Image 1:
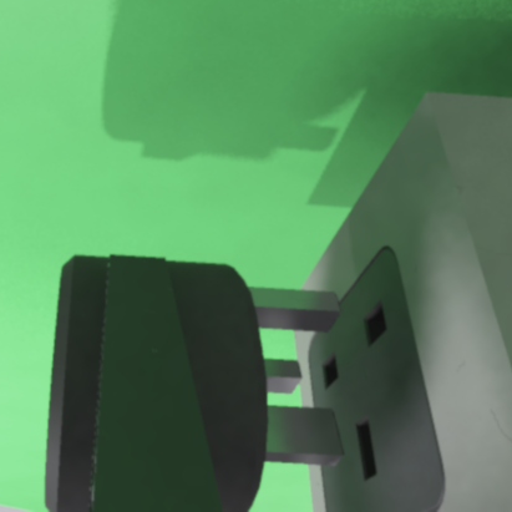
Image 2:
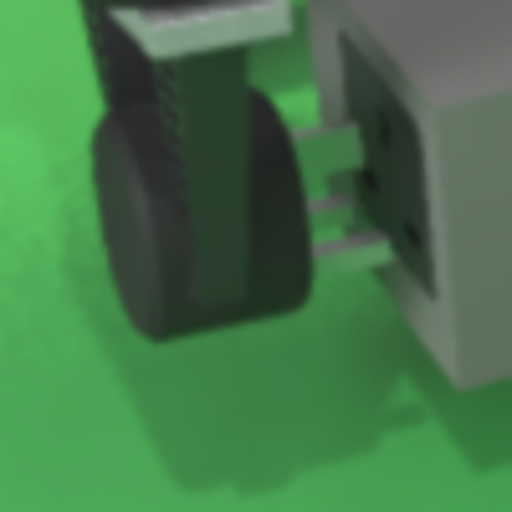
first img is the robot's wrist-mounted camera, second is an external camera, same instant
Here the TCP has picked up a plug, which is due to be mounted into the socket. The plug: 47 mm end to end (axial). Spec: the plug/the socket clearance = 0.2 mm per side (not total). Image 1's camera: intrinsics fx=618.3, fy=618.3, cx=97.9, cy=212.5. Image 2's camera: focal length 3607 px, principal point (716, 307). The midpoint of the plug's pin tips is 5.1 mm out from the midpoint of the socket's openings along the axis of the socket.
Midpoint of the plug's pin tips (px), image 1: (325, 394)
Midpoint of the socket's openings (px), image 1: (358, 402)
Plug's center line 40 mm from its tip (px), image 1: (94, 381)
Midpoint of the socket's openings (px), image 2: (387, 165)
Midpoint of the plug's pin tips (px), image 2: (363, 179)
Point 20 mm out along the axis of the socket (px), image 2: (286, 191)
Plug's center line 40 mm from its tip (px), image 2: (156, 223)
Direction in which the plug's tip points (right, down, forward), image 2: [0.92, -0.21, 0.34]
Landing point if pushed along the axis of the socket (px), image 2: (389, 172)
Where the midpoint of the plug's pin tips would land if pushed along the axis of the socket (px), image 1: (355, 397)
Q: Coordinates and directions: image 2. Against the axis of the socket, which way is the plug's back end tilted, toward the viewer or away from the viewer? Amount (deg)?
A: Away, 0.3°
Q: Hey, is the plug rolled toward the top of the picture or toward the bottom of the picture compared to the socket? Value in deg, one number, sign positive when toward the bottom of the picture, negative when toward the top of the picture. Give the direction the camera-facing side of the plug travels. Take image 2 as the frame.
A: -10.1
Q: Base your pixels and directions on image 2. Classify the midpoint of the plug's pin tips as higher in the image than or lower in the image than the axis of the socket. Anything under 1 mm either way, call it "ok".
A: Lower
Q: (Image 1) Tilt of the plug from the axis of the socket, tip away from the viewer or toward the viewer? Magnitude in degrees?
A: Away, 2.3°
